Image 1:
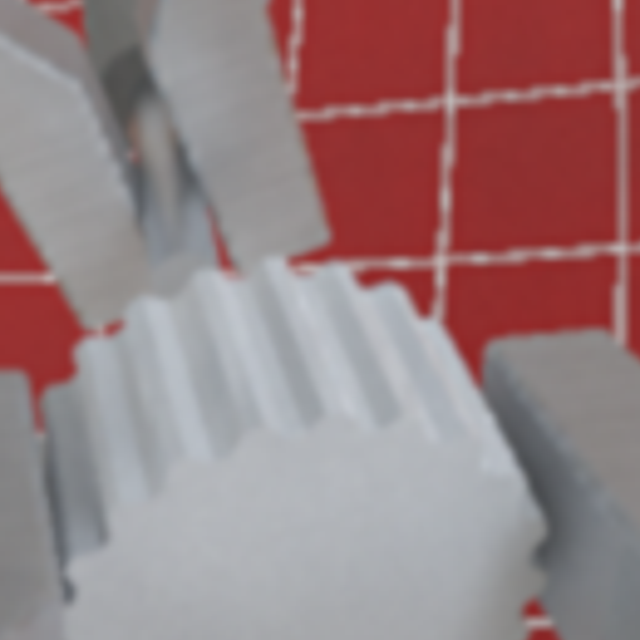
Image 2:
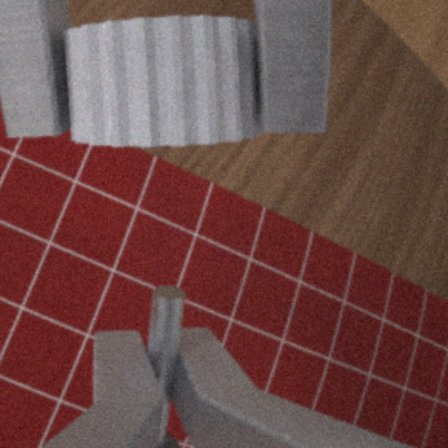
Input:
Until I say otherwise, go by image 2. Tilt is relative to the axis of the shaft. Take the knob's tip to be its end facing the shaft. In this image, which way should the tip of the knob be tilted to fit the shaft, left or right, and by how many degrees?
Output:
Left, 5 degrees

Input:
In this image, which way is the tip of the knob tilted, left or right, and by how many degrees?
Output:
Right, 5 degrees

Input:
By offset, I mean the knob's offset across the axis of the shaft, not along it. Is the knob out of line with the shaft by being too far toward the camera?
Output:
Yes

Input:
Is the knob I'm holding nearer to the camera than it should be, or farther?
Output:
It's nearer than it should be.

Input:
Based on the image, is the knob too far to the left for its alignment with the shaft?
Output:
Yes
